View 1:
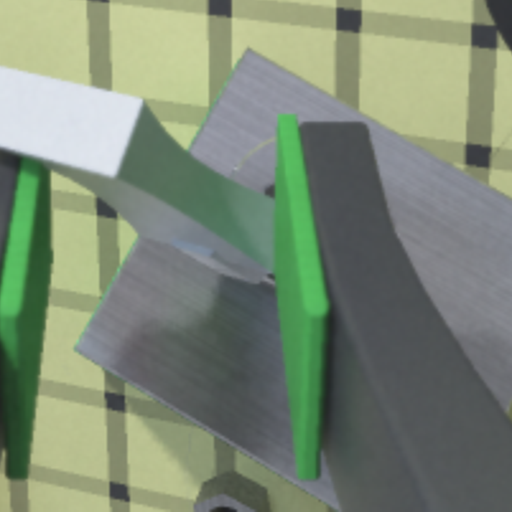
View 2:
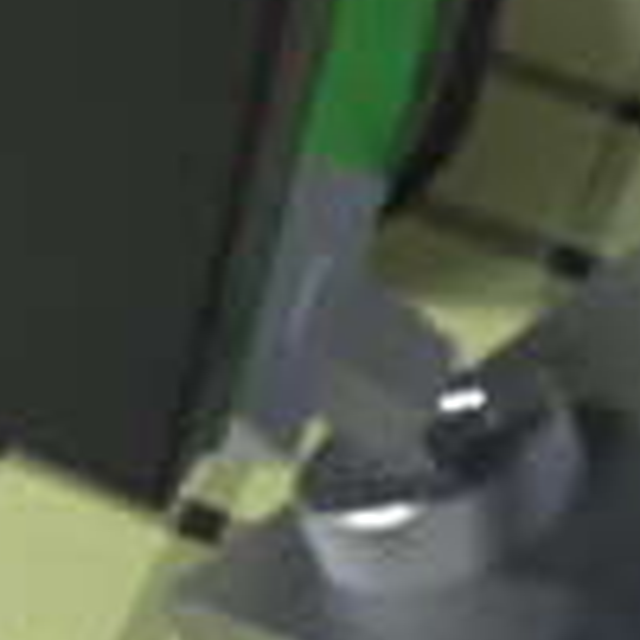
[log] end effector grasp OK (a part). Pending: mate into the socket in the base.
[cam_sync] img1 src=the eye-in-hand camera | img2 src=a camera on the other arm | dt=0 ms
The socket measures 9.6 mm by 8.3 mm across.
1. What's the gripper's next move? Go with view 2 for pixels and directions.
Swing the part's tail end 27° right and 21° farther from the camera, pivoting on its tip. Turn it 11° clockwise, as seen from its tail end. Shift the part 8 mm farther from the camera. Then slide it straight in.
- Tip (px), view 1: (252, 244)
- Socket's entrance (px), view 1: (302, 210)
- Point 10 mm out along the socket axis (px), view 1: (313, 203)
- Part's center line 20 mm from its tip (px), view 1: (163, 188)
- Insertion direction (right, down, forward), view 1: [-0.04, 0.29, 0.96]
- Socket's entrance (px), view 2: (421, 437)
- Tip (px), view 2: (403, 384)
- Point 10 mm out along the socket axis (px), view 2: (359, 297)
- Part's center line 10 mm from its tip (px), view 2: (281, 311)
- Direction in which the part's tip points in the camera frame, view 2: [0.73, 0.44, 0.52]
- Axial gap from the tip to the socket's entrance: 7 mm
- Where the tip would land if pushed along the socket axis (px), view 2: (447, 485)
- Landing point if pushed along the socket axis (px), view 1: (246, 248)

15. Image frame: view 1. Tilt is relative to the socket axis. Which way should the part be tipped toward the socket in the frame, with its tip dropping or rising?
rising

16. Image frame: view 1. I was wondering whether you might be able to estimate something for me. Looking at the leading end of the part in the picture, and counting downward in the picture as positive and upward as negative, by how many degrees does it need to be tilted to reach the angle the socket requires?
-13°

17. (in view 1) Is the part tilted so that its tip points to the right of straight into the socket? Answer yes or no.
yes
